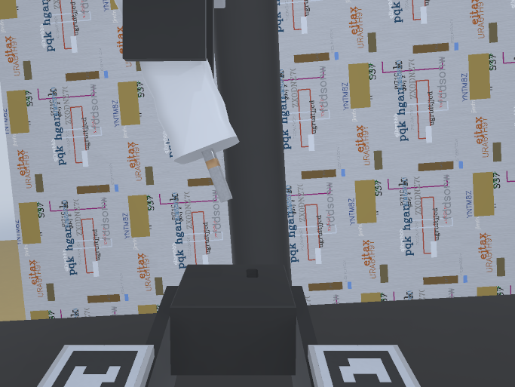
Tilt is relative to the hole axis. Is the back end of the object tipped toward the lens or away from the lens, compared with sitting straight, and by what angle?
Away from the lens, 11°
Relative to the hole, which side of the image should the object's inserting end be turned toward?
Left
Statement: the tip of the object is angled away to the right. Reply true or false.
true
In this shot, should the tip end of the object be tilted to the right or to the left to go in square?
It should be tilted to the left.
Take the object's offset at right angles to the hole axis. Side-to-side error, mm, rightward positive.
-6.8 mm
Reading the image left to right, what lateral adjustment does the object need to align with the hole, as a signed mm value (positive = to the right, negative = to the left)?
+6.8 mm
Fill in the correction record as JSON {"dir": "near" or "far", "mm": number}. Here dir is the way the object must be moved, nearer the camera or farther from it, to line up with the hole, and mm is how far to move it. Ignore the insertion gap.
{"dir": "far", "mm": 3.4}
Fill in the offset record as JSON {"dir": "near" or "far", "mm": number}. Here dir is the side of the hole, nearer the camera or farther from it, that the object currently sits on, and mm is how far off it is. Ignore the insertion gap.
{"dir": "near", "mm": 3.4}
